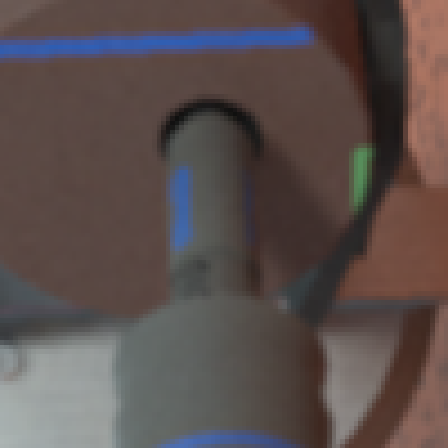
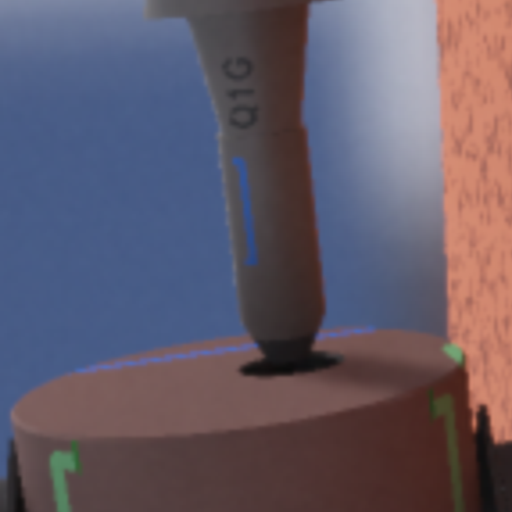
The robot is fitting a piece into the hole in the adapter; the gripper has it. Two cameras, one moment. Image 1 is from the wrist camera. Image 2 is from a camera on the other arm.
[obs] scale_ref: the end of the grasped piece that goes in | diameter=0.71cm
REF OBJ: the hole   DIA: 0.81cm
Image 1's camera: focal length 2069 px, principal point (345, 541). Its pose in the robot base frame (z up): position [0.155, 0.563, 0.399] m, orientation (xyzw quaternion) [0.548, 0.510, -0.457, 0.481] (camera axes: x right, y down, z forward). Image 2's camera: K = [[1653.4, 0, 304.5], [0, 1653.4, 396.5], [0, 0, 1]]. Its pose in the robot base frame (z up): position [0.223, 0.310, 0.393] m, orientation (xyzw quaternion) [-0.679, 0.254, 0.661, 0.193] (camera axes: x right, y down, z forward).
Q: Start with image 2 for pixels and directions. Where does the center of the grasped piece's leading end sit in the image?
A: (288, 356)
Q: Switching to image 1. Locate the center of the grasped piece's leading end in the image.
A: (209, 125)
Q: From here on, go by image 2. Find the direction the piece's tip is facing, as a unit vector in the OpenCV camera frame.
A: [0.11, 0.96, 0.27]
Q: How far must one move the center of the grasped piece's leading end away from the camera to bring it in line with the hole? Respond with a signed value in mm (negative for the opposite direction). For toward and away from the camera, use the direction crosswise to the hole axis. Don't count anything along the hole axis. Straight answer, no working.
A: -1.9
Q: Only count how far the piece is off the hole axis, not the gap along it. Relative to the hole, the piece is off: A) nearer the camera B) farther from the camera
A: B
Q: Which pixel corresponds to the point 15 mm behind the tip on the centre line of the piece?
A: (266, 173)
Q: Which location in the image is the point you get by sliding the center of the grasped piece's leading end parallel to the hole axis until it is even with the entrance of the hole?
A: (288, 359)
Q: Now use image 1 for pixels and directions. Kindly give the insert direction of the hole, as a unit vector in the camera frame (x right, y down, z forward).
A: [-0.07, -0.75, 0.66]
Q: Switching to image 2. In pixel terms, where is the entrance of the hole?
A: (291, 363)
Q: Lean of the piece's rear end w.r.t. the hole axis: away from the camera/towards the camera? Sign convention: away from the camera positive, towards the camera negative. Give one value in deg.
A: -2.9
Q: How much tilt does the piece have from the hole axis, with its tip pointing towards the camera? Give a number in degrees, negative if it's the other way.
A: -2.9
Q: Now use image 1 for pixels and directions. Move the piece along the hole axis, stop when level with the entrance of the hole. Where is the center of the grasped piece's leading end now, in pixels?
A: (208, 123)
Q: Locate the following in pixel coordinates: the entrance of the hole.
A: (210, 141)
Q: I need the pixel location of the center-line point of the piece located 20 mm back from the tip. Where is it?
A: (216, 296)
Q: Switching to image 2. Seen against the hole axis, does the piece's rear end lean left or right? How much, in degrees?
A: 0.5° right
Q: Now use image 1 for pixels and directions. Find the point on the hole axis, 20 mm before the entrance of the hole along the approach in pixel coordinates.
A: (217, 303)
